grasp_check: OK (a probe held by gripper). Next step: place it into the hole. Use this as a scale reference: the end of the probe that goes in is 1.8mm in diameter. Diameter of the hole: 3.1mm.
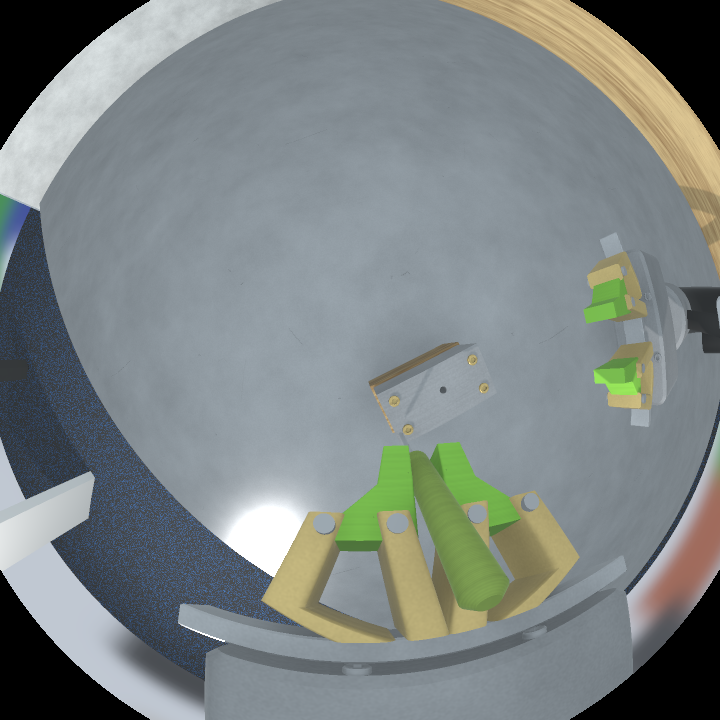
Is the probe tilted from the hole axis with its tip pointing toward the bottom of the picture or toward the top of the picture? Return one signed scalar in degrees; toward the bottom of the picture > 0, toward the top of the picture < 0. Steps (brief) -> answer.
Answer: Tip at (399, 432)
50 mm back along its center line: (433, 496)
If it were straight, that would be at (432, 494)
The difference has a component of 2.1 px toward the bottom of the picture
At about 3.66 px/mm, that's 2.1 / 3.66 = 0.6 mm
Its back end leans asin(0.6 / 50) = 1° that way, so its tip points toward the top of the picture
So: -1

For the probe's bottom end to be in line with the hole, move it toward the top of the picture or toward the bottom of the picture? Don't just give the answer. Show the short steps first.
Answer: Tip at (399, 432), hole at (443, 390)
Gap along the axis ≈ 4.4 mm
Pushed straight in, it lands at (398, 429)
Its miss has a component of 38.3 px toward the bottom of the picture
Scale that way ≈ 2.31 px/mm
Offset = 38.3 / 2.31 = 16.6 mm
So: up

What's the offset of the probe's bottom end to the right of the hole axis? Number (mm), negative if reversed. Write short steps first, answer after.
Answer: Tip at (399, 432), hole at (443, 390)
Gap along the axis ≈ 4.4 mm
Pushed straight in, it lands at (398, 429)
Its miss has a component of 43.8 px left
Scale that way ≈ 2.29 px/mm
Offset = 43.8 / 2.29 = 19.1 mm
So: -19.1

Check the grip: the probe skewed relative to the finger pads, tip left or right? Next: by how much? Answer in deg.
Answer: 0°

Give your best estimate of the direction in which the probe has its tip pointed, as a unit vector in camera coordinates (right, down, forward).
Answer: [-0.01, -0.03, 1.00]
